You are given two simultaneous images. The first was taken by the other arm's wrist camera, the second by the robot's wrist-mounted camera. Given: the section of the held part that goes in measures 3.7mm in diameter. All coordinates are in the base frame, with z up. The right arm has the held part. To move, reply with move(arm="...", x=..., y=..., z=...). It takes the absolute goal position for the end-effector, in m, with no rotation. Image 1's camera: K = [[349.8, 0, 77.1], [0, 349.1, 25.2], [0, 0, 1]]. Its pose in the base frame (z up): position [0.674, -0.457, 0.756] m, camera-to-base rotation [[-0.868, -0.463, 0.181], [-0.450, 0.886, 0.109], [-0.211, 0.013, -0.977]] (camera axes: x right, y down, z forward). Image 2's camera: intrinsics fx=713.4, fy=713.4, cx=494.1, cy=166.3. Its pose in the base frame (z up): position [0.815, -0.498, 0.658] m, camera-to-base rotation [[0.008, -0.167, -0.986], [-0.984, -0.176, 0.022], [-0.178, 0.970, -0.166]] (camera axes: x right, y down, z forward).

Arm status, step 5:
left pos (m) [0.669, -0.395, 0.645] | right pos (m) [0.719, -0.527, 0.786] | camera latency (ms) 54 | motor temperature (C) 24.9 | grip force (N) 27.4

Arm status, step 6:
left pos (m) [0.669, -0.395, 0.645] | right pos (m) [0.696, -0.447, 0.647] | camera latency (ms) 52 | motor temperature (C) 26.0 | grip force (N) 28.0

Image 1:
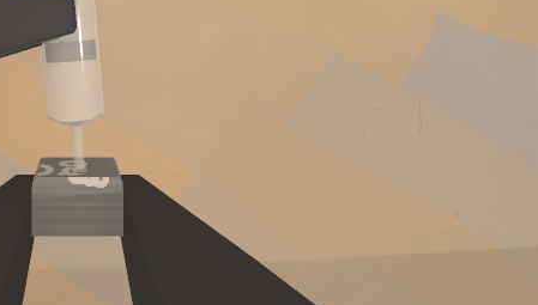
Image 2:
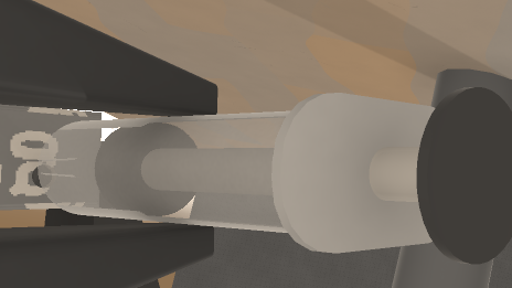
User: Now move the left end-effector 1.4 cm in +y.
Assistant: move(arm="left", x=0.669, y=-0.381, z=0.645)

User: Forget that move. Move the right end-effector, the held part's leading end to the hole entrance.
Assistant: move(arm="right", x=0.696, y=-0.447, z=0.649)
